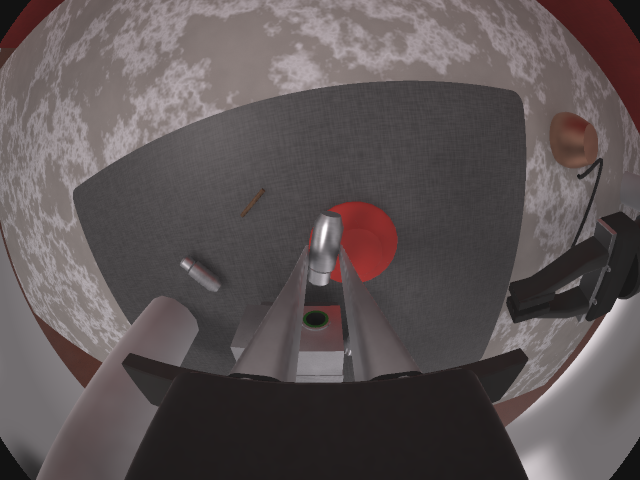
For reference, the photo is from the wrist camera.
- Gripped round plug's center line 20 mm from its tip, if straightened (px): (317, 256)
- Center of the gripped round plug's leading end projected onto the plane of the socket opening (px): (319, 321)
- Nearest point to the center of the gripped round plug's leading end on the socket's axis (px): (314, 279)
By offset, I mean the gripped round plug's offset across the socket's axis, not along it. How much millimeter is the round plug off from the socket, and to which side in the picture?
2.6 mm to the right
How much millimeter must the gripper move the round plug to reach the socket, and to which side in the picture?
2.6 mm to the left
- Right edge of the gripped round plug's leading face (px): (325, 282)
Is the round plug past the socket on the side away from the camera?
No
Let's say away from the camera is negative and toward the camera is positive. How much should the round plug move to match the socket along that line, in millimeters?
-3.1 mm
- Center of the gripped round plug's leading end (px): (318, 281)
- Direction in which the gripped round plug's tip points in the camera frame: [-0.16, 0.90, 0.40]
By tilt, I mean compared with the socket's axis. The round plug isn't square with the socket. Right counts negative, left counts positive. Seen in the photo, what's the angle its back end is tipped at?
-11°
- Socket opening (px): (315, 318)
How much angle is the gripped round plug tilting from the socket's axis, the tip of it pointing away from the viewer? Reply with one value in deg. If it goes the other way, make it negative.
1
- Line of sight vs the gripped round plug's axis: 56°
